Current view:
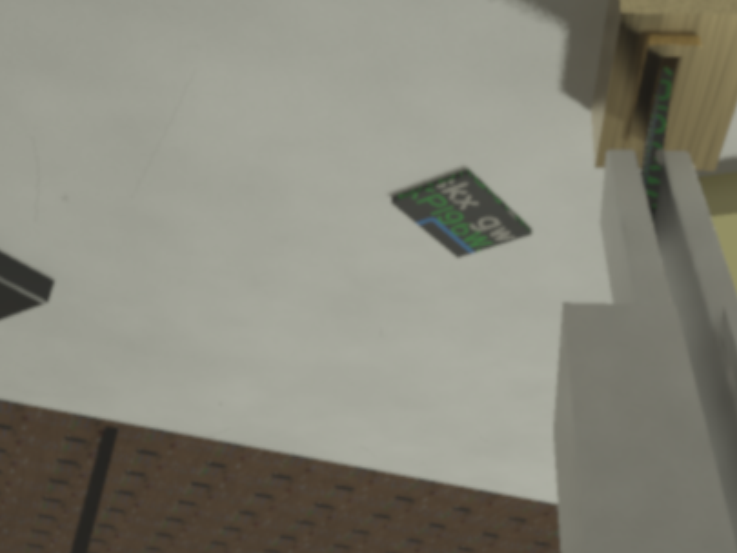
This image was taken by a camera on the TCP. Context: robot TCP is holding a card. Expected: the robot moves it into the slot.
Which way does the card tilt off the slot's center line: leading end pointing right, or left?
Right

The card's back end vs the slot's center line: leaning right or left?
Left

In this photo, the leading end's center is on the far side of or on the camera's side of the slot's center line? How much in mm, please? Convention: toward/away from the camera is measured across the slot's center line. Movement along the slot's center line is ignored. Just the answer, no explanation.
Far side, 0.7 mm
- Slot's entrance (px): (661, 101)
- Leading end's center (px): (658, 109)
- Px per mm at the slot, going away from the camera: 3.3
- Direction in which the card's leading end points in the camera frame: [0.22, -0.78, 0.58]
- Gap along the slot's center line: 1.3 mm
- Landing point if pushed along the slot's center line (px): (657, 104)
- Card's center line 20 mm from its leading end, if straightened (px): (668, 191)
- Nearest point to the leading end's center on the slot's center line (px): (662, 106)
